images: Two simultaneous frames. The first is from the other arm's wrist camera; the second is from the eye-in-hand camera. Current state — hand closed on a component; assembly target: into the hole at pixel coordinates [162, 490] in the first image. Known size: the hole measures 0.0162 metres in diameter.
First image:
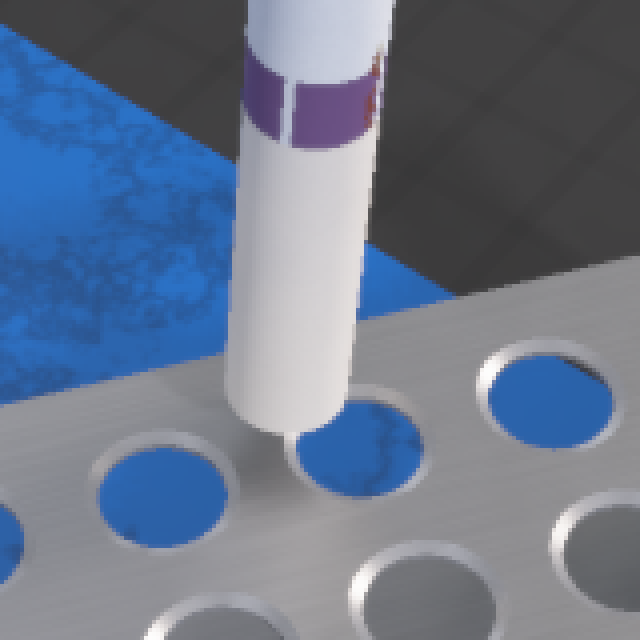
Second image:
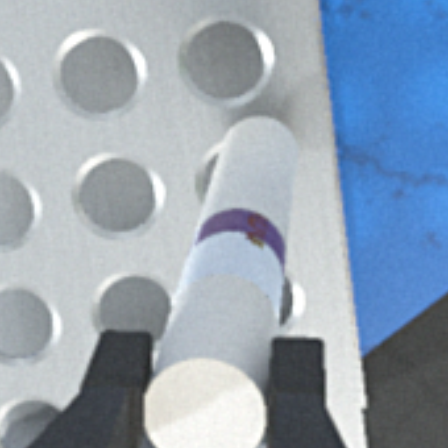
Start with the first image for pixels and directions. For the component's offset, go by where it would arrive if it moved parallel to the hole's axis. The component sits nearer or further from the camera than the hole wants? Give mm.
Further, 10.1 mm.
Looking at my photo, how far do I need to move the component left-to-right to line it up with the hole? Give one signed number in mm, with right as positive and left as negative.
-15.5 mm
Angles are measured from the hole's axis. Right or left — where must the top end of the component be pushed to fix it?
It must be pushed to the left.
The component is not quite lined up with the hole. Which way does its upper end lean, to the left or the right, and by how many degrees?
To the right, 3°
